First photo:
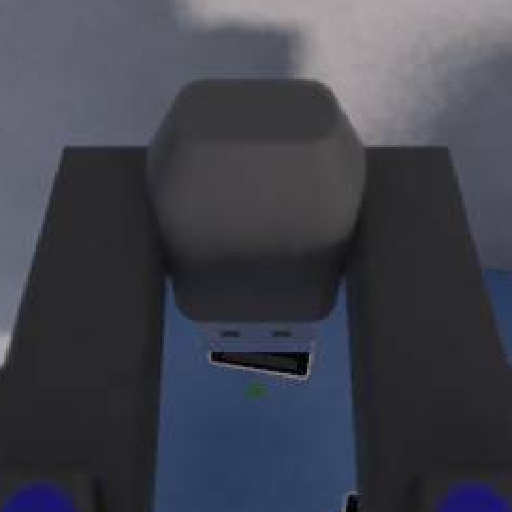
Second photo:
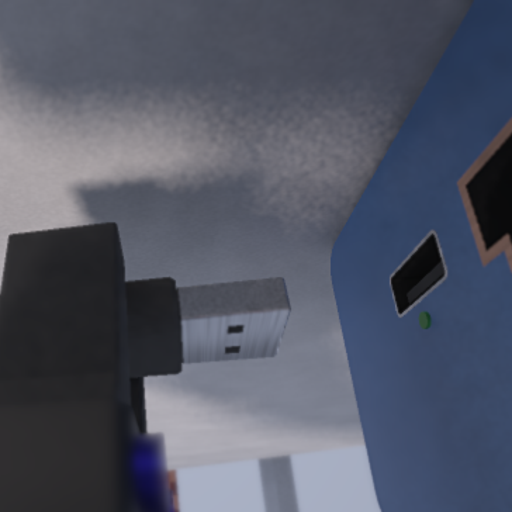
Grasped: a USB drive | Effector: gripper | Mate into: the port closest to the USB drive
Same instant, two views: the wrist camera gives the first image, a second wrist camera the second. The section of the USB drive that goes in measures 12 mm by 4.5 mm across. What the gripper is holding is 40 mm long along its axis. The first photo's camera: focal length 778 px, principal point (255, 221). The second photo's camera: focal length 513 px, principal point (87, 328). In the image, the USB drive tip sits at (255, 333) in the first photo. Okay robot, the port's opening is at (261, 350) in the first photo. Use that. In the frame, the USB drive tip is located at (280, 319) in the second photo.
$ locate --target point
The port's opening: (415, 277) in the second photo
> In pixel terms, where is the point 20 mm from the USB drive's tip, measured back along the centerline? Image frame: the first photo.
(255, 251)
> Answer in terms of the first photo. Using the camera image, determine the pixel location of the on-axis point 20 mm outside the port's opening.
(262, 287)
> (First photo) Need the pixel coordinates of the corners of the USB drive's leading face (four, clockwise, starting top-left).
(202, 314), (309, 314), (311, 353), (200, 353)
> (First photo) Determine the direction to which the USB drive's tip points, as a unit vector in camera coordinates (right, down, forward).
[0.00, 0.49, 0.87]
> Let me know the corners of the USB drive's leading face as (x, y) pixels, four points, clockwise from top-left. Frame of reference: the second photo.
(284, 275), (291, 309), (276, 357), (270, 327)
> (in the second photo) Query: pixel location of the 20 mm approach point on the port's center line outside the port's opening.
(240, 293)
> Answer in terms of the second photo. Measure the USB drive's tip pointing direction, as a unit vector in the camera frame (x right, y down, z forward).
[0.98, -0.09, -0.16]
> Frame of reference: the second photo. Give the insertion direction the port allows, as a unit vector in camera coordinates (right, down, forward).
[0.98, -0.09, -0.16]
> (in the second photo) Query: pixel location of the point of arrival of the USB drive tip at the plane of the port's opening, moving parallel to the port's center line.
(423, 307)
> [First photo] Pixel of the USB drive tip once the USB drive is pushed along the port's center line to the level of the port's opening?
(255, 378)
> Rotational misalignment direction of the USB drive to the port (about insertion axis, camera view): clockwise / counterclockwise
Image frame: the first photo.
counterclockwise
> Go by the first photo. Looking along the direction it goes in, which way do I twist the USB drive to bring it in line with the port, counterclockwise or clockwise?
Twist it 10° clockwise.
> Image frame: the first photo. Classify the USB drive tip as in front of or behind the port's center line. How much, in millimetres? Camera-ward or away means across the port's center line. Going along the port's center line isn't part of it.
3.7 mm in front
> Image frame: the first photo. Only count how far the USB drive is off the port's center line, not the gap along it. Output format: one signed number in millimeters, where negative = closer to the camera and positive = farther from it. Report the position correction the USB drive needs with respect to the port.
3.7
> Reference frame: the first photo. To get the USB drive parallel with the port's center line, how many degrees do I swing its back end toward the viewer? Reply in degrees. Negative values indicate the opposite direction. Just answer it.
0
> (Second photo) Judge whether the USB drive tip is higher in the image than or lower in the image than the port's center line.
Lower
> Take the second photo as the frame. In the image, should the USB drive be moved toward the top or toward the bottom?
Top
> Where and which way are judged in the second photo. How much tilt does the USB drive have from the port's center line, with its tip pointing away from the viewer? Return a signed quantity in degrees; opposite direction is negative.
0
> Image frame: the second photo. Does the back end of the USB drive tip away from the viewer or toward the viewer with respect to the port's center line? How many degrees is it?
0°
